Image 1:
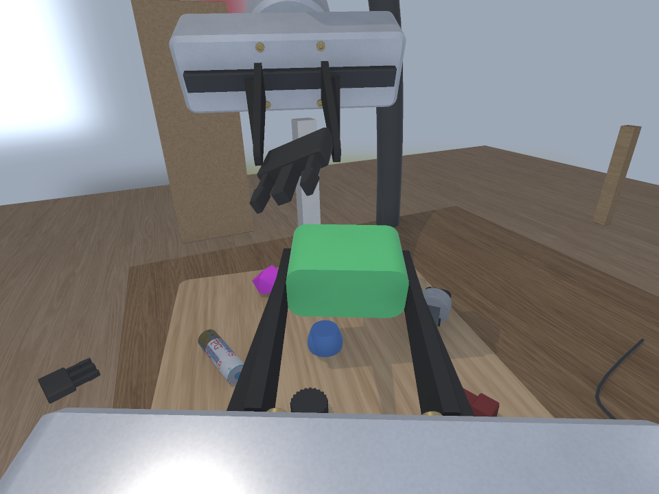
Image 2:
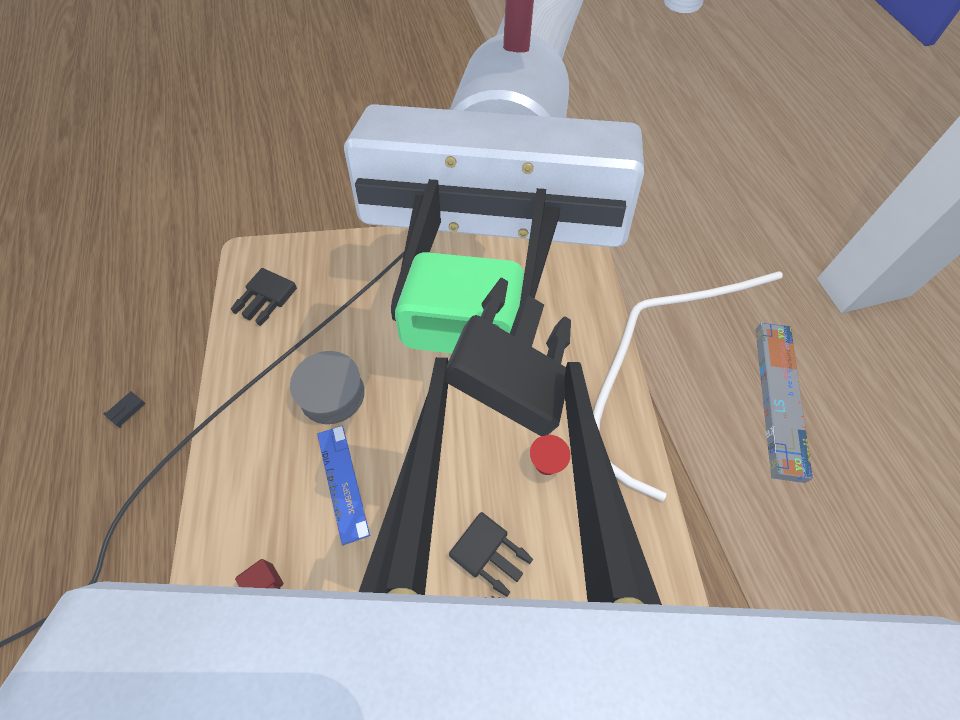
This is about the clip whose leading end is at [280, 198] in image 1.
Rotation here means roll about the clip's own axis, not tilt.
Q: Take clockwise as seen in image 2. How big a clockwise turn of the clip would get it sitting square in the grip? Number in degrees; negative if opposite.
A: -27.0
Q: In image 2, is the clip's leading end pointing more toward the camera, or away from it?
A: Away
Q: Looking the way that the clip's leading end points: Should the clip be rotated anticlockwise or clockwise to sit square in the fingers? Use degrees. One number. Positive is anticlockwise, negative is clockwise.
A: 27.0
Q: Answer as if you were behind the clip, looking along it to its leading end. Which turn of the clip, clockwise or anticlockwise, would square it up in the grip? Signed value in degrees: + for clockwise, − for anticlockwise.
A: -27.0
